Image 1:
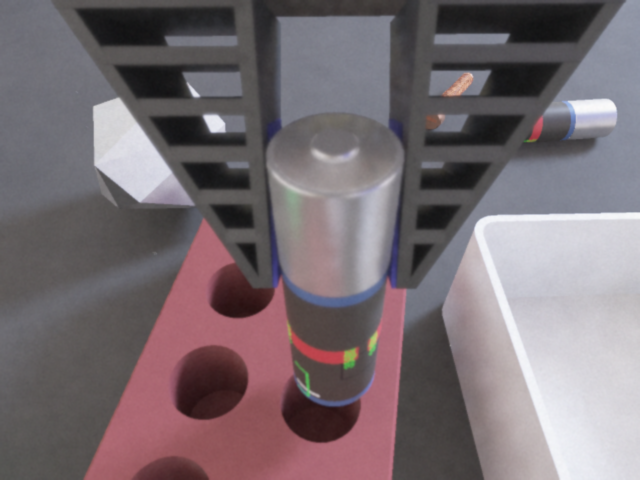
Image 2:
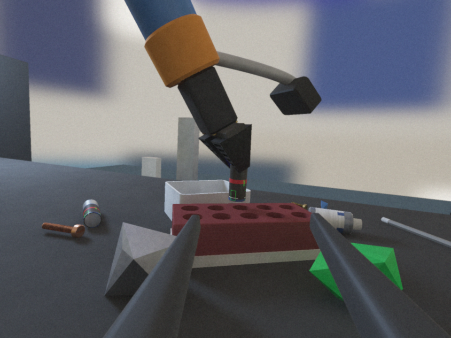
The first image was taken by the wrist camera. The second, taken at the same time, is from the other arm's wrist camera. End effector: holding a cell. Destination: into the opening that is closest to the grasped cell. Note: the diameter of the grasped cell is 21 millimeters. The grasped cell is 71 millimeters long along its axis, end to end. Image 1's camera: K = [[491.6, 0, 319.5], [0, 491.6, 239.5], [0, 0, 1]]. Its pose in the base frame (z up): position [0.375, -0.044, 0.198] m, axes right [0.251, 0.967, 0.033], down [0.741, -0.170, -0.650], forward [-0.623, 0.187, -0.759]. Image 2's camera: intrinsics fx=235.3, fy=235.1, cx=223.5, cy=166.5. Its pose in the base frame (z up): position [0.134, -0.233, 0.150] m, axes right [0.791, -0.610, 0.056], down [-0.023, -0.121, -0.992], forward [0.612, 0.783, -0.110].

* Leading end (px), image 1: [333, 367]
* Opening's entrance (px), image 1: [320, 401]
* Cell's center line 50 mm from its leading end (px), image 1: [334, 237]
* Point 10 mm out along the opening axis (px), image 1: [321, 385]
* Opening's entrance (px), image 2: [241, 207]
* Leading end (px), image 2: [236, 199]
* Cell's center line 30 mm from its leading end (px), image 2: [238, 175]
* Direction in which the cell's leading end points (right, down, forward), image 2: [-0.05, 0.98, 0.17]
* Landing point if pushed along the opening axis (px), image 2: [236, 207]
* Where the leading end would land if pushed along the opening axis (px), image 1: [332, 383]
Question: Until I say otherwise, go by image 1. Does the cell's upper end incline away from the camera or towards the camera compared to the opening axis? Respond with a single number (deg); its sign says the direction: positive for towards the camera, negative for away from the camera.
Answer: -1
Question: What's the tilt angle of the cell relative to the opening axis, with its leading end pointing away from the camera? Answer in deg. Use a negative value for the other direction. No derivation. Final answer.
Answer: -1
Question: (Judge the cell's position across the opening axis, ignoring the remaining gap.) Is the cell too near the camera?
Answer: No
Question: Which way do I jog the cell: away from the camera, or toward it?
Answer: toward
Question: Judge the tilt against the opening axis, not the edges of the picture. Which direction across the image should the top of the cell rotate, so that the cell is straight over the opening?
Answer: Right
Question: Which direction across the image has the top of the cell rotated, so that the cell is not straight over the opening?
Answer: Left
